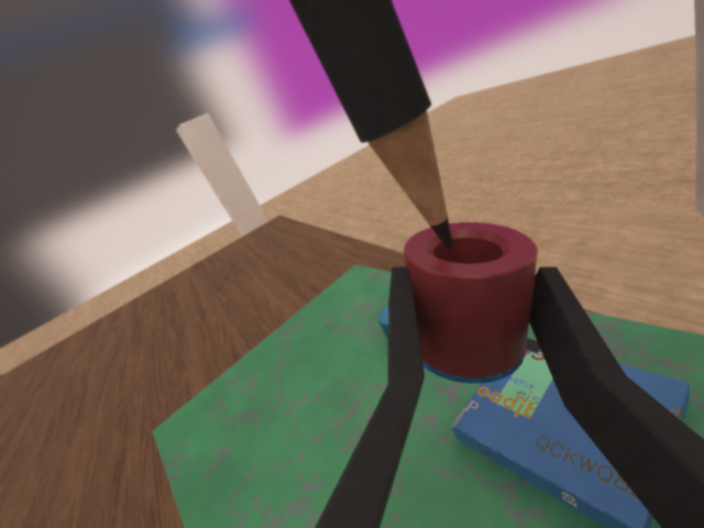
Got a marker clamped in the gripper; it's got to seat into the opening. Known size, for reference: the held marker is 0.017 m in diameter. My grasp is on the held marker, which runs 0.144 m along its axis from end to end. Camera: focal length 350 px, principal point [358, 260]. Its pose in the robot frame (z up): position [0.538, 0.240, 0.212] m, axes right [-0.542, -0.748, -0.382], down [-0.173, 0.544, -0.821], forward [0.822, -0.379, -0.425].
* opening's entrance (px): [467, 244]
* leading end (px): [449, 246]
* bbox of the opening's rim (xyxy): [433, 231, 503, 260]
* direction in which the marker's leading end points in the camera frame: [0.46, 0.78, 0.42]
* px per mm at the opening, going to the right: 4.0
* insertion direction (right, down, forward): [0.12, 0.89, 0.45]
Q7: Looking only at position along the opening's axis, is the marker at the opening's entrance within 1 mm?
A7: yes
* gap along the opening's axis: 0.5 mm
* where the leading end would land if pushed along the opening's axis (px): [449, 248]
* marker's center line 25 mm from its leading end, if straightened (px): [449, 146]
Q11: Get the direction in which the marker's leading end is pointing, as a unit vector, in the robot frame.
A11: [-0.04, -0.08, -1.00]
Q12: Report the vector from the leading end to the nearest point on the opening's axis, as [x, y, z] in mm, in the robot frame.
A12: [-1.9, -4.1, -1.3]
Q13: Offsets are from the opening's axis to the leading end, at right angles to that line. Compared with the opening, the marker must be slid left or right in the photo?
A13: Right
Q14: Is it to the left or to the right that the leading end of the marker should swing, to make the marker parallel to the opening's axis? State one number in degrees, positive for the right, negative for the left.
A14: -20
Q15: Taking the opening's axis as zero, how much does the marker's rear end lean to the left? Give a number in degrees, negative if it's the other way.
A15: 20
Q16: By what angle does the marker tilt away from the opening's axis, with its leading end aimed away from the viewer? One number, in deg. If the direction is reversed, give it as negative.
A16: 7
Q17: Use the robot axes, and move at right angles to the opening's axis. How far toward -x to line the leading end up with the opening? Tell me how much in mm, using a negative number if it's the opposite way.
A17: 1.9
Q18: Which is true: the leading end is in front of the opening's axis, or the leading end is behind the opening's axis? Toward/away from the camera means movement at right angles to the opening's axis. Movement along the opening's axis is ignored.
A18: in front
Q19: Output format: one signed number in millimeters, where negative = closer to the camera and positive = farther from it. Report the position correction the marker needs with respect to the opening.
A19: 2.0
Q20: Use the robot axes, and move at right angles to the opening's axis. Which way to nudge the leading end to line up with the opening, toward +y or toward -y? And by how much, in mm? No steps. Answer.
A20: 4.1 mm -y
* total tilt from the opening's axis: 21 degrees
